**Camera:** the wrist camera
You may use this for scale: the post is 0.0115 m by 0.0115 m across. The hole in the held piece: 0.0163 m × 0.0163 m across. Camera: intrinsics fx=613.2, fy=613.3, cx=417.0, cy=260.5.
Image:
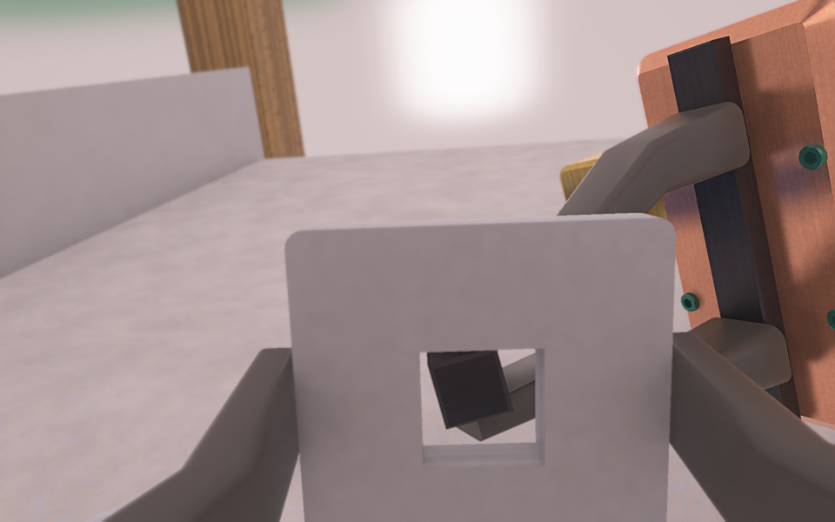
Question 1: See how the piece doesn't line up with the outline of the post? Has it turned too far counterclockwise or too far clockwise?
clockwise
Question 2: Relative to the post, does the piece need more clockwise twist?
No.
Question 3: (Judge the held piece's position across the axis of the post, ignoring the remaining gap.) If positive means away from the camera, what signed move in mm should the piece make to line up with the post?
+3.9 mm
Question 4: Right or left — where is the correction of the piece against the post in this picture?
Left
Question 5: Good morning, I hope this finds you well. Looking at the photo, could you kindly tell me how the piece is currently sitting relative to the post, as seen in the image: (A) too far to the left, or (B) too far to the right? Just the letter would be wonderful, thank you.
B
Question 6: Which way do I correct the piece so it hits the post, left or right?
left
